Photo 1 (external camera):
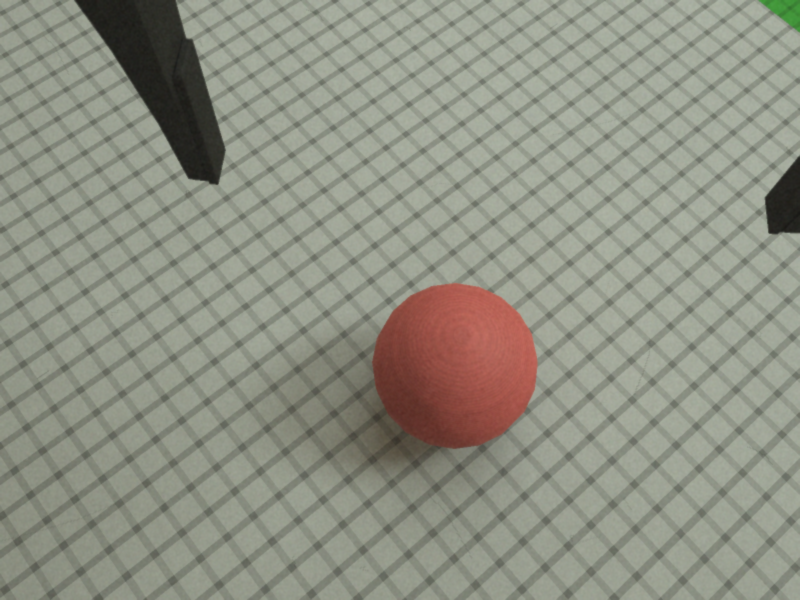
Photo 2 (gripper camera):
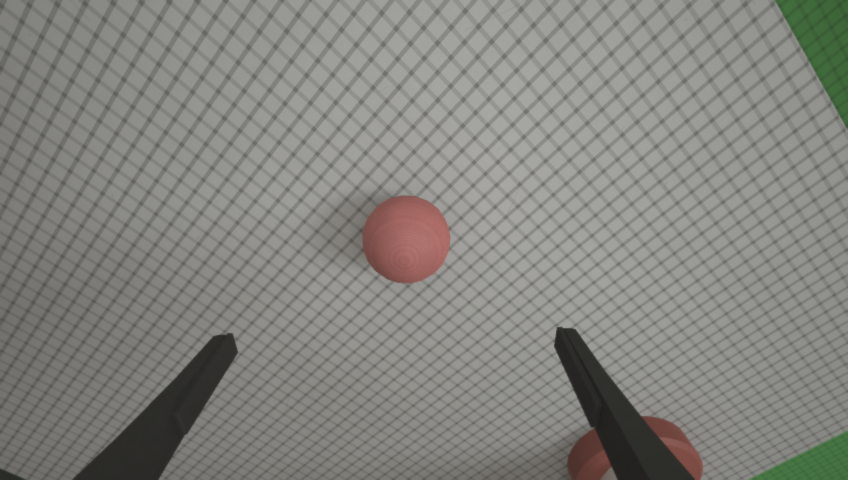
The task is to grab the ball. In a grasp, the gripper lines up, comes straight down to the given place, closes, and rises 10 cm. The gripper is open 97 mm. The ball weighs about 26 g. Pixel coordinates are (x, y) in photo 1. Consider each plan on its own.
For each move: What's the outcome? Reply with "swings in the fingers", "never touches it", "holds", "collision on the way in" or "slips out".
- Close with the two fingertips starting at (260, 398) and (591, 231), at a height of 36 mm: slips out
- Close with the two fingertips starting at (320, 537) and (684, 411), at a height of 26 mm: never touches it
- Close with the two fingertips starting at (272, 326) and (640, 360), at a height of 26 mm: holds
